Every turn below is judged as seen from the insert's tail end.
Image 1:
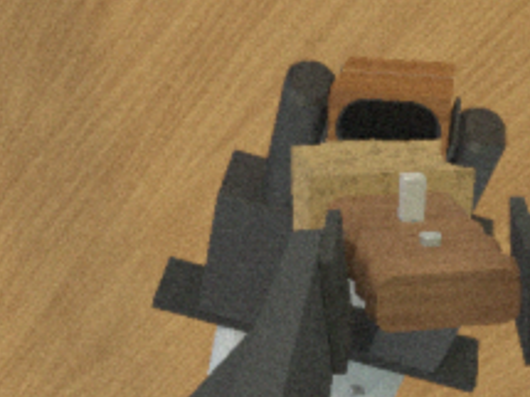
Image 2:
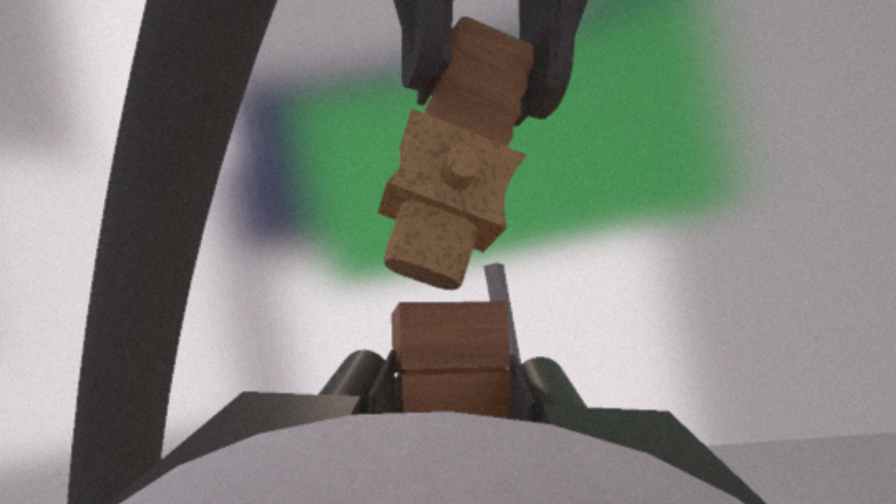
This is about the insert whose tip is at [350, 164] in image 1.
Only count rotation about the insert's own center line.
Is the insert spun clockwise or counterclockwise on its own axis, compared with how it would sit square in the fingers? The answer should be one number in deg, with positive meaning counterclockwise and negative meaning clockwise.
-6.7
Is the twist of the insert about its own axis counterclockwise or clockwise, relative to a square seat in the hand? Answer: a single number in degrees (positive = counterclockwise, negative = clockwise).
-6.7
